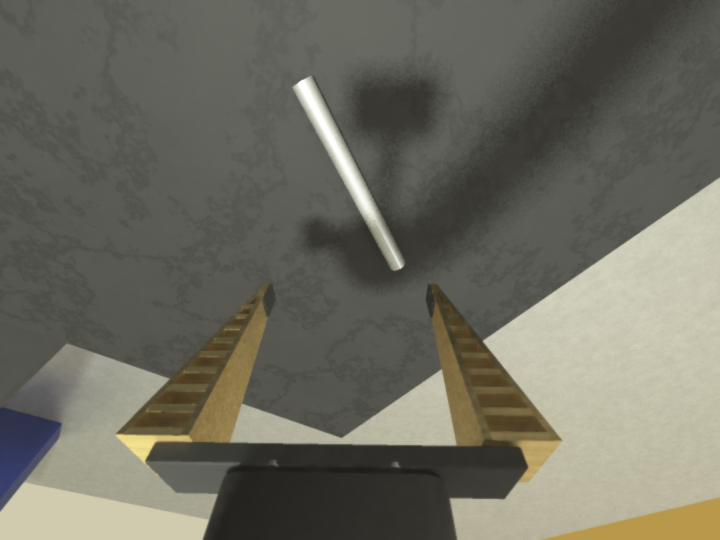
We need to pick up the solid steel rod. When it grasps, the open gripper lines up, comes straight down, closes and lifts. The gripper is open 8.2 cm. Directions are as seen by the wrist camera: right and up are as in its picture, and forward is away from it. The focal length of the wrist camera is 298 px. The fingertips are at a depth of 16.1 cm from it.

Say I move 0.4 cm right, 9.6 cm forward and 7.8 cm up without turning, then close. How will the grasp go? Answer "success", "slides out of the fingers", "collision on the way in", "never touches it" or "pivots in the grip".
never touches it

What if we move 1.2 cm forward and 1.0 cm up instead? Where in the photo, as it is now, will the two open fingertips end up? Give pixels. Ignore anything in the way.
[280, 272] and [421, 272]

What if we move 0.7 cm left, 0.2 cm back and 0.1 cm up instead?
[260, 290] and [414, 290]

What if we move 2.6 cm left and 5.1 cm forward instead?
[259, 286] and [374, 286]

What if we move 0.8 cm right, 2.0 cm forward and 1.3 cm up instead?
[297, 267] and [432, 267]

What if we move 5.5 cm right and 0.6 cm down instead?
[375, 302] and [529, 303]

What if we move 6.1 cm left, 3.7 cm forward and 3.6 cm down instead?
[198, 341] and [321, 342]

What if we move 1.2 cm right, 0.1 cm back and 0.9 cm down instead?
[296, 307] and [450, 307]

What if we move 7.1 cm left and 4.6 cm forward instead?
[191, 286] and [308, 286]
